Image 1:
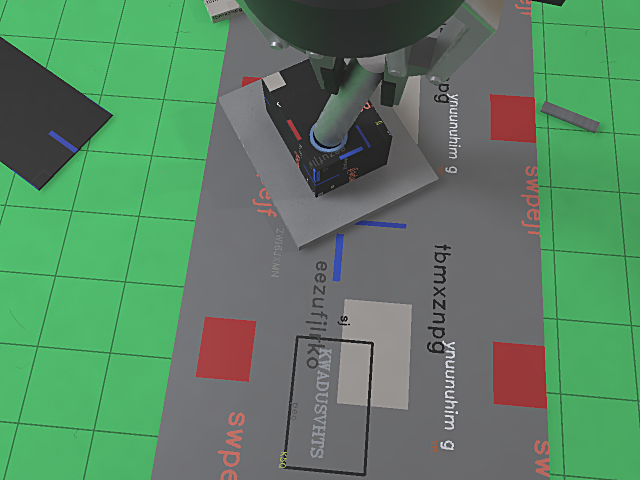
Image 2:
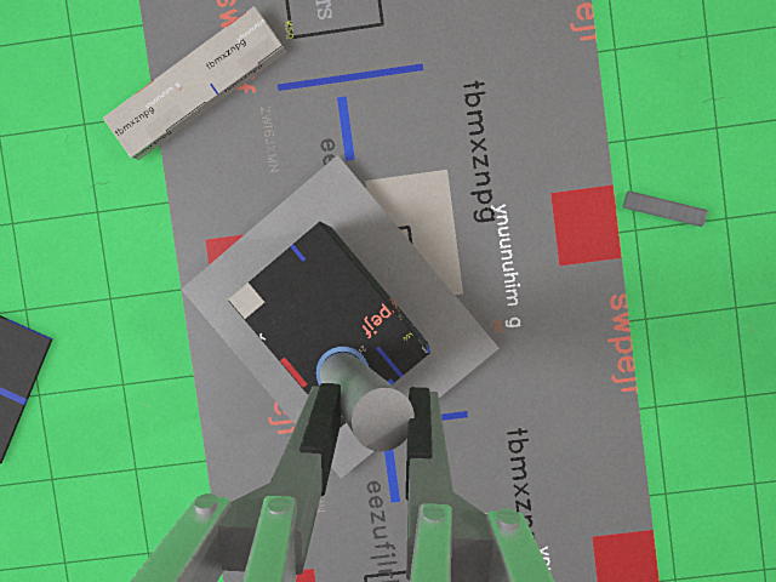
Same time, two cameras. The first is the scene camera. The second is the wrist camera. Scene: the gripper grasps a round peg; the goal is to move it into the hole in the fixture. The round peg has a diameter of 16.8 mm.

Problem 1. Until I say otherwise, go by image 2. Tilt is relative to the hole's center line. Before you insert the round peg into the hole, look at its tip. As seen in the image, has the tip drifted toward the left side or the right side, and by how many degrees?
The left side, 16 degrees
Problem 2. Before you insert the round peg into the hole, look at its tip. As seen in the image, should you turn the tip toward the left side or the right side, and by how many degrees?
The right side, 16 degrees
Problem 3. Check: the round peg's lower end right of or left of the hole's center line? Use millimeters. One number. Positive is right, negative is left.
0.0
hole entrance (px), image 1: [328, 135]
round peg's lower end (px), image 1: [328, 132]
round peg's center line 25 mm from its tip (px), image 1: [342, 109]
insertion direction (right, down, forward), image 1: [0.01, 0.35, 0.94]
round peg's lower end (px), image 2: [341, 374]
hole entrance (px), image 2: [342, 373]
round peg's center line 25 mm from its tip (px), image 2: [352, 386]
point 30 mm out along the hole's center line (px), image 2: [331, 389]
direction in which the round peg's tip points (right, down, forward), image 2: [-0.24, -0.02, 0.97]
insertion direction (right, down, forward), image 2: [0.03, -0.04, 1.00]
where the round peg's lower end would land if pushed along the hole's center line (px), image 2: [342, 372]
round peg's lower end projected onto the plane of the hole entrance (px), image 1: [328, 134]
